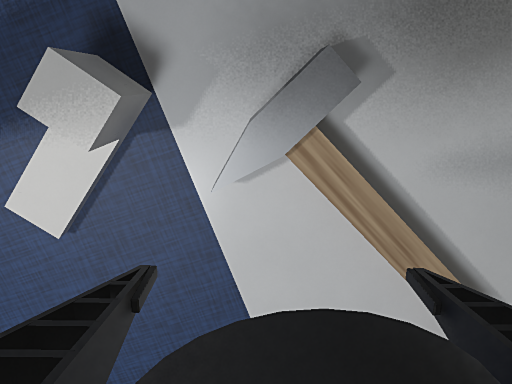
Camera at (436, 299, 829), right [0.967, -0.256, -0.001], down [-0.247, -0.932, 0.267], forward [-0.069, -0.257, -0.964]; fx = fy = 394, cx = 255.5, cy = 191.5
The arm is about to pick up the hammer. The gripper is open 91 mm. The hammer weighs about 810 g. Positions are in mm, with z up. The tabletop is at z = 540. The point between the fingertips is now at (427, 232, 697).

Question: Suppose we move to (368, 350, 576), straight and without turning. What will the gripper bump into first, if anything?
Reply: The stepped block

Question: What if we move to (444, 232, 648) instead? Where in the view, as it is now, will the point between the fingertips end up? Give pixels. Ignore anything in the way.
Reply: (309, 217)

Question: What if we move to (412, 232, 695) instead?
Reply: (241, 278)

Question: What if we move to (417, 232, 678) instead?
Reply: (255, 255)
